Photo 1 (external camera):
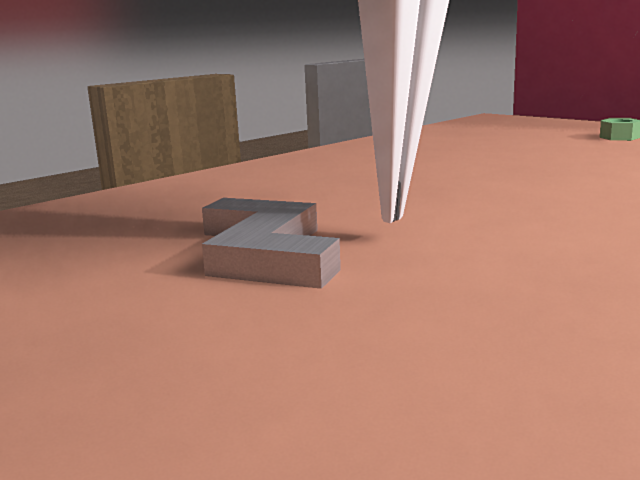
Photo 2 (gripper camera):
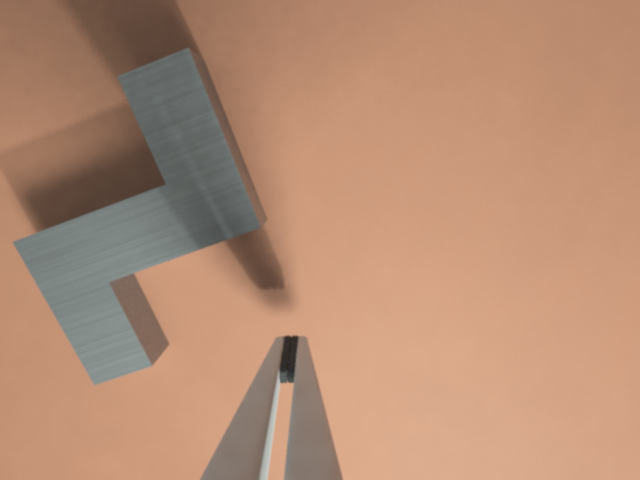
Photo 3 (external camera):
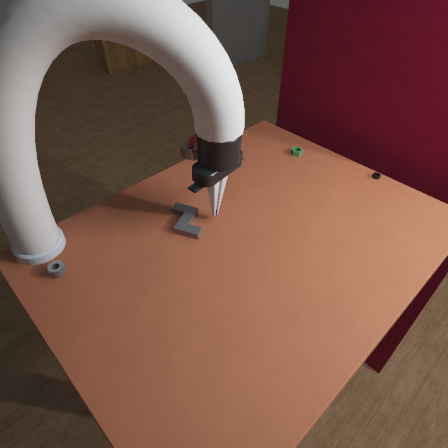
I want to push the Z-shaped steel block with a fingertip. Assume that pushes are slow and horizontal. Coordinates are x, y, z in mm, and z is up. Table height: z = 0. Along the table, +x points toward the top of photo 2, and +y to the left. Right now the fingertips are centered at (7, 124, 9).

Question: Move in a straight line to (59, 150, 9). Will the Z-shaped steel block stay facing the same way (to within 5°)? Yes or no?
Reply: No

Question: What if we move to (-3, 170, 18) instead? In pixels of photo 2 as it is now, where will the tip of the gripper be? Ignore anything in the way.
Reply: (142, 384)

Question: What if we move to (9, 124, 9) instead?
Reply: (291, 334)

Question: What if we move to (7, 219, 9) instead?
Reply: (0, 341)
